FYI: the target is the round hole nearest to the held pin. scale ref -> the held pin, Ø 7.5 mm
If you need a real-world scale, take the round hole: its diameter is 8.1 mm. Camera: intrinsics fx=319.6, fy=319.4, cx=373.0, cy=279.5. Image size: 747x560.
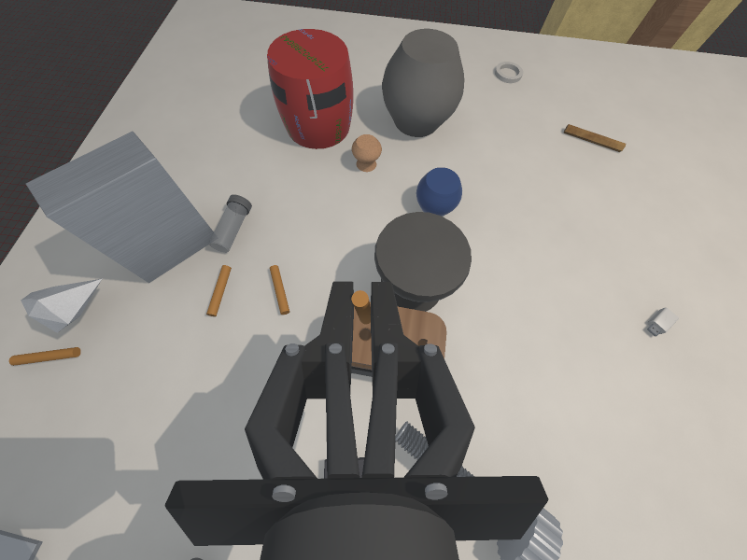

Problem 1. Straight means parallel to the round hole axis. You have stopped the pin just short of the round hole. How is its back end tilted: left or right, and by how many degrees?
Left, 4°
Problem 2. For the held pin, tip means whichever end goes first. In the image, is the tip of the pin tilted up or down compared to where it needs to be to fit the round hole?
up
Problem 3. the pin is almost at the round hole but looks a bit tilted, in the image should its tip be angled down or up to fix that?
its tip should be angled down.
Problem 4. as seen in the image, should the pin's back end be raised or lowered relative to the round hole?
it should be raised.
